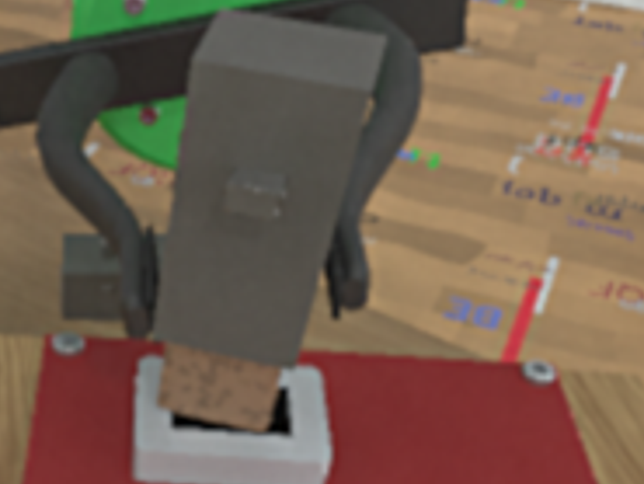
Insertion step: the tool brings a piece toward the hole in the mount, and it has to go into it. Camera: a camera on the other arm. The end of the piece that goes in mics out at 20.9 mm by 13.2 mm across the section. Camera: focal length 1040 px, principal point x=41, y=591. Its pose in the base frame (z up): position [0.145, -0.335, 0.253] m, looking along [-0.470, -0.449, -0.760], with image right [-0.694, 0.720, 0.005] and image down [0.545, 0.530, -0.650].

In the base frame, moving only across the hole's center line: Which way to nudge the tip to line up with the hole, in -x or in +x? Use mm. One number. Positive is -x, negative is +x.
1.3
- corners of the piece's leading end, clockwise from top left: x=173, y=369, x=273, y=392, x=262, y=432, x=158, y=407

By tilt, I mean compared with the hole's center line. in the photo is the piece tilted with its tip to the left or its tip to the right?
left

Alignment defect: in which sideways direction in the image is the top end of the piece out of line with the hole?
Right
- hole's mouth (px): x=231, y=407
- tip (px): x=216, y=400
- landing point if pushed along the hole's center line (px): x=216, y=404
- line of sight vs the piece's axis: 52 degrees
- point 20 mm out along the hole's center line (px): x=247, y=318

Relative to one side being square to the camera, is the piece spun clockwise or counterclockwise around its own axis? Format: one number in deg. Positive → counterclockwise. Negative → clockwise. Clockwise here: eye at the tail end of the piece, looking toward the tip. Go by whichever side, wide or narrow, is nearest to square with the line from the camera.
-4
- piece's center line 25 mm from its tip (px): x=241, y=286
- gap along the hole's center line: 1.0 mm

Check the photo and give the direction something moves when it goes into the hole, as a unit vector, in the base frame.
[0.00, 0.00, -1.00]

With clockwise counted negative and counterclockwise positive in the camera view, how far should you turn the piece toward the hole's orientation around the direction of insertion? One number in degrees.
+13°

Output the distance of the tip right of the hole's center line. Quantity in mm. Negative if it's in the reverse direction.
-2.9
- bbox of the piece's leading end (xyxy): [158, 369, 273, 432]

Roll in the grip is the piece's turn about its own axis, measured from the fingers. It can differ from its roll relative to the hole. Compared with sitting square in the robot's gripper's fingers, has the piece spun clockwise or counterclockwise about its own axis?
clockwise

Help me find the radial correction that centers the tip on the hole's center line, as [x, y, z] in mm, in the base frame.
[-1.3, 2.6, 0.0]
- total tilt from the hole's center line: 2 degrees
